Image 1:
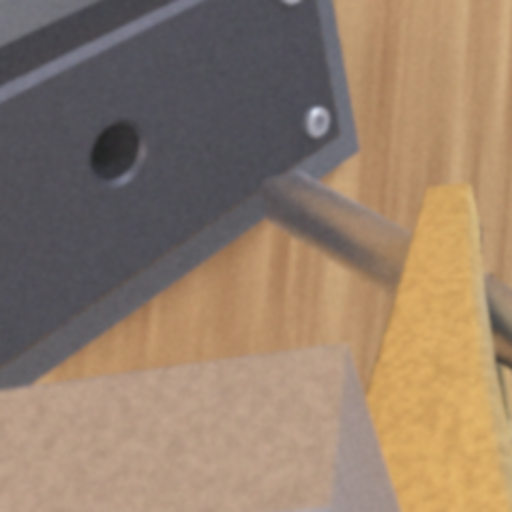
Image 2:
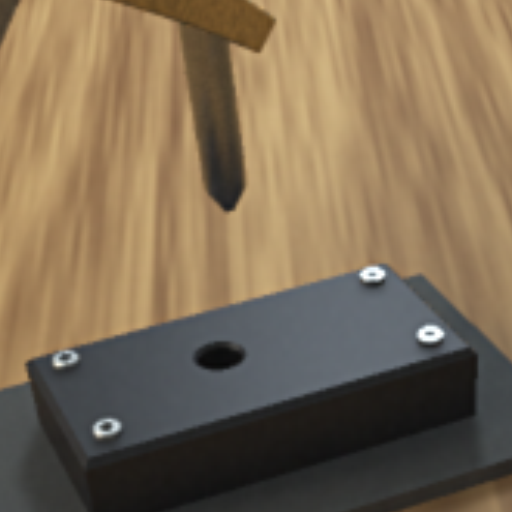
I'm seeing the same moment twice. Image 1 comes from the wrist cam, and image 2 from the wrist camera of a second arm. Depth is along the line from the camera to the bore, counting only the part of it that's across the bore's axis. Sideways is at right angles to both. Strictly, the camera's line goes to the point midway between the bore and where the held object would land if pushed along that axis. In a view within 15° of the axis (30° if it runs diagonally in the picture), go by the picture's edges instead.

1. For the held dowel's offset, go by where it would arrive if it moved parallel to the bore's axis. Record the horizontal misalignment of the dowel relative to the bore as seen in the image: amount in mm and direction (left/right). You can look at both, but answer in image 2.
3.9 mm right
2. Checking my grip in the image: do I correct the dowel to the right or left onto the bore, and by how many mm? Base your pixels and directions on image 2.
Left, 3.9 mm
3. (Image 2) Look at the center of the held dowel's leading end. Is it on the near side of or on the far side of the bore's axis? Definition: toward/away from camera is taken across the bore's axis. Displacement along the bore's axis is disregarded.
Far side
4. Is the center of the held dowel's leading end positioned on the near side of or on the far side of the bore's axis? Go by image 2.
Far side
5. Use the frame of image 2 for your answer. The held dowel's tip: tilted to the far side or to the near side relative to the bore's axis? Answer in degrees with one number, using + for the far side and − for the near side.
6
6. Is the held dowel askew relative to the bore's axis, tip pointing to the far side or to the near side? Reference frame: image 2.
Far side
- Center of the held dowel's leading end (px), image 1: [267, 186]
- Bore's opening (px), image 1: [118, 153]
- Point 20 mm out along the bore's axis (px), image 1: [221, 196]
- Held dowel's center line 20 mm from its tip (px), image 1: [389, 257]
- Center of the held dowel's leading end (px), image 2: [228, 208]
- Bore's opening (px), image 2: [219, 355]
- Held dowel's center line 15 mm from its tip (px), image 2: [214, 108]
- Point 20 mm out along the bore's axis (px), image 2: [204, 234]
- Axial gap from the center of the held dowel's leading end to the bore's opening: 23.1 mm
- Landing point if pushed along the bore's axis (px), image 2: [244, 349]
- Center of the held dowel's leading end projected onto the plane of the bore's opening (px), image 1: [146, 139]
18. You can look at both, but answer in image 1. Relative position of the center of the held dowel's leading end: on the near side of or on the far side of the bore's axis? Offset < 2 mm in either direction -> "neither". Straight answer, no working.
Far side
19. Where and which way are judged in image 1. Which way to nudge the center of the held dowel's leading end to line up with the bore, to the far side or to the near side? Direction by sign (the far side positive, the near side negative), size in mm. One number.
-3.0
